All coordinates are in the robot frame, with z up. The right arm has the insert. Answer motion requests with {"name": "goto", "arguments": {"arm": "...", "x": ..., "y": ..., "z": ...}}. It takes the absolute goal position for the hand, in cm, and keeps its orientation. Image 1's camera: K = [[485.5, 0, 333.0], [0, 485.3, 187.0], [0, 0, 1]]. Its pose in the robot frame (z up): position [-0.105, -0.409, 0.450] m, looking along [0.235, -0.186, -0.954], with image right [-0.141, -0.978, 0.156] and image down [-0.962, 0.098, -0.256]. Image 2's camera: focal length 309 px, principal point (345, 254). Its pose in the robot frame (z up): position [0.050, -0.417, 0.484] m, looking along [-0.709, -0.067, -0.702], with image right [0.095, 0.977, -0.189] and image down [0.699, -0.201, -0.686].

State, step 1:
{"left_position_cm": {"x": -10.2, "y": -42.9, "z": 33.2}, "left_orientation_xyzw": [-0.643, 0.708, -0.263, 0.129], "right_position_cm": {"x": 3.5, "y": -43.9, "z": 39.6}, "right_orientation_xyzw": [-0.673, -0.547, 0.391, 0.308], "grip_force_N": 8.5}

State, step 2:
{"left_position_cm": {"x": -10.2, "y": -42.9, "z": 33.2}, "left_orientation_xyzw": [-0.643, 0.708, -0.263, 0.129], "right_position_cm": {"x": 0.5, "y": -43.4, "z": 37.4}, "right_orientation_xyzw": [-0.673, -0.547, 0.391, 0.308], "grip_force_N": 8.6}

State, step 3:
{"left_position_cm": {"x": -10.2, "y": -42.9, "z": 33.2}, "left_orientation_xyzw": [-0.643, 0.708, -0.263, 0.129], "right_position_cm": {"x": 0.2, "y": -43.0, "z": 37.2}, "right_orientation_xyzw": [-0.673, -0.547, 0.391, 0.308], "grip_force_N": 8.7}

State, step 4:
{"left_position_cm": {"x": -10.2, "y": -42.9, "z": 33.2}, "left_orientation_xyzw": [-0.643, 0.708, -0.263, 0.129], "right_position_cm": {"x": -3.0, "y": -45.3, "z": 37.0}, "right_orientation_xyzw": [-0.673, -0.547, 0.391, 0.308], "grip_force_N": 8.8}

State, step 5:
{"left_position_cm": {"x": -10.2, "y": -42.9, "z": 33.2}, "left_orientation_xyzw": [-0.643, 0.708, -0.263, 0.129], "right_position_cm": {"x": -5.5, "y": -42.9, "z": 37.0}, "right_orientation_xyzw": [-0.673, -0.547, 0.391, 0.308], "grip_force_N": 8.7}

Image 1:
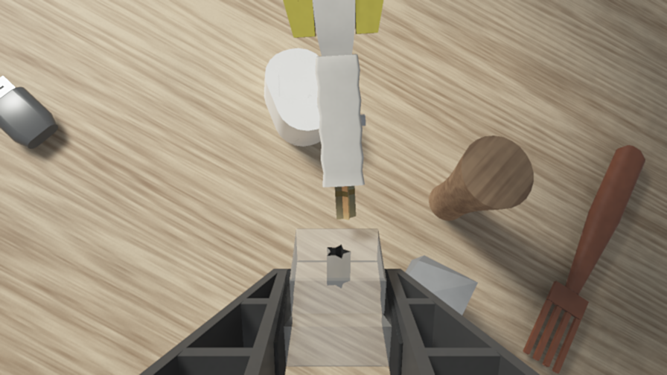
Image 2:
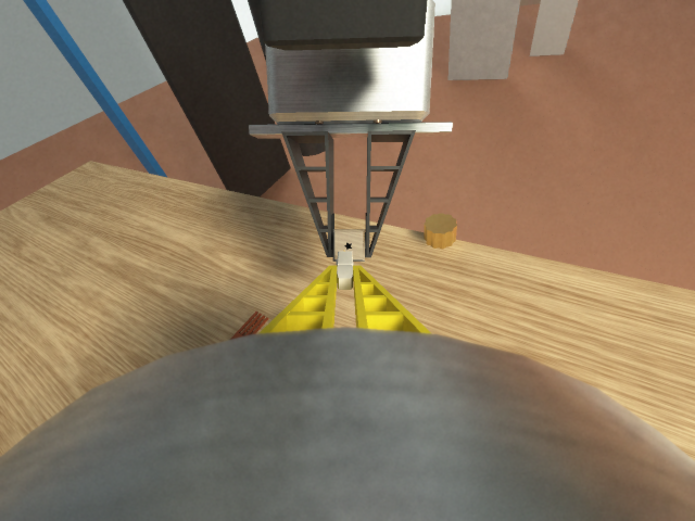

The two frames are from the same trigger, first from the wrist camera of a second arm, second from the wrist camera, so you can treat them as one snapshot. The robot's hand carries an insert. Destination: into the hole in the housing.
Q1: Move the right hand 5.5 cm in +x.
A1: {"name": "goto", "arguments": {"arm": "right", "x": 0.0, "y": -42.9, "z": 37.0}}

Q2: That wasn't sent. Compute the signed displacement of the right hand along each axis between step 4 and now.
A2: {"x": -2.5, "y": 2.4, "z": 0.0}

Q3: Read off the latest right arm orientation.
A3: [-0.673, -0.547, 0.391, 0.308]
